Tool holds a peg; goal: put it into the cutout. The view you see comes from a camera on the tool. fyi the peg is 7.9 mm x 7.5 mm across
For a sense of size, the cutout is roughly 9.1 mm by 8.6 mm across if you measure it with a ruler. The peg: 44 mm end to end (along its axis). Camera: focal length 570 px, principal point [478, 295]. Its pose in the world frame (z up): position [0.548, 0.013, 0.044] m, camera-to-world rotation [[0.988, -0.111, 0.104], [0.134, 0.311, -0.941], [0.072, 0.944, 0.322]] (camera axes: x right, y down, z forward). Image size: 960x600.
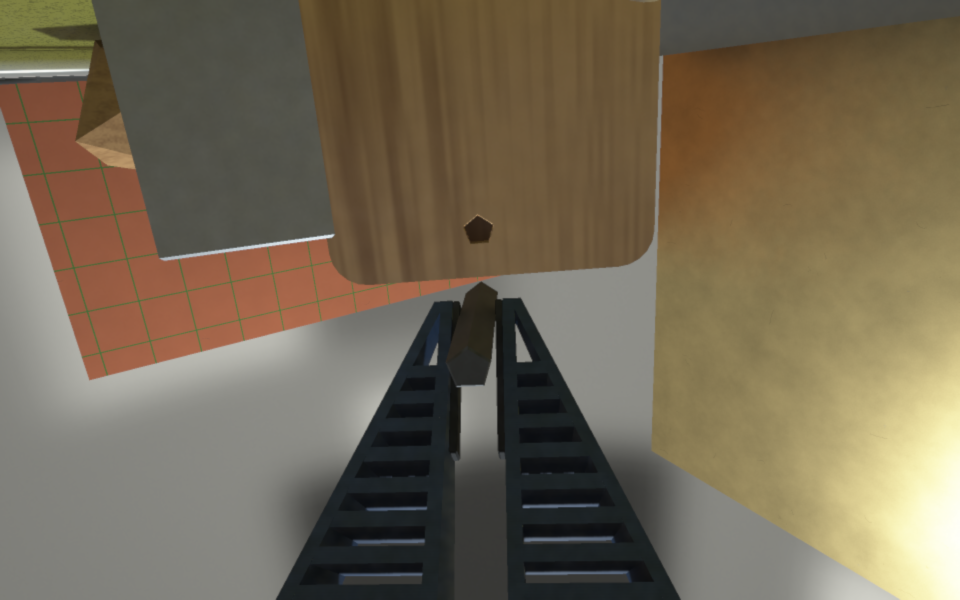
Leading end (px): [482, 297]
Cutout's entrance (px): [478, 230]
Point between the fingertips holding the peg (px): [478, 306]
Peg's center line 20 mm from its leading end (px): [477, 323]
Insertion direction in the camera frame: [-0.01, -0.32, 0.95]
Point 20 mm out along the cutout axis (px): [479, 246]

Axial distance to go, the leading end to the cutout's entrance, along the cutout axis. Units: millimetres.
Unclear when looking along the axis: about 36 to 54 mm. A look from the side would settle it.
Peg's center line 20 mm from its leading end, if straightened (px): [484, 327]
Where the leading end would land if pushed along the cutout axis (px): [479, 256]

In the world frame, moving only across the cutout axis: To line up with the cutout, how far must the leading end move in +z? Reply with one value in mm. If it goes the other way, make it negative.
-8.2

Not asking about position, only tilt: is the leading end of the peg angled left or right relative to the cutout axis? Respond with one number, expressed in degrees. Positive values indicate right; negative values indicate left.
4

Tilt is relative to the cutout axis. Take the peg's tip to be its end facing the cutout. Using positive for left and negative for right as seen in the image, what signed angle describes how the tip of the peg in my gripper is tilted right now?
-4°

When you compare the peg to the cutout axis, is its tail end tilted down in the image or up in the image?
Up

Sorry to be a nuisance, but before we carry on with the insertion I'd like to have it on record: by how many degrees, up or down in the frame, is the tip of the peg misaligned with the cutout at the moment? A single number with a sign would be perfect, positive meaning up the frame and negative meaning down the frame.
-3°

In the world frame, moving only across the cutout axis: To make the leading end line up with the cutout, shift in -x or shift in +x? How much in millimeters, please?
0.3 mm +x

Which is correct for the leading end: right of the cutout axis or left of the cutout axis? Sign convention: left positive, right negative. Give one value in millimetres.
-0.3

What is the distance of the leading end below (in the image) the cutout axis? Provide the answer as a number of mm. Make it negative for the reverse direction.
8.2

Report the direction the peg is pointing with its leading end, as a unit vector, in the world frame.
[0.19, -0.98, 0.05]

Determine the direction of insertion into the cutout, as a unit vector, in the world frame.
[0.12, -0.99, 0.00]
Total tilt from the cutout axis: 5°
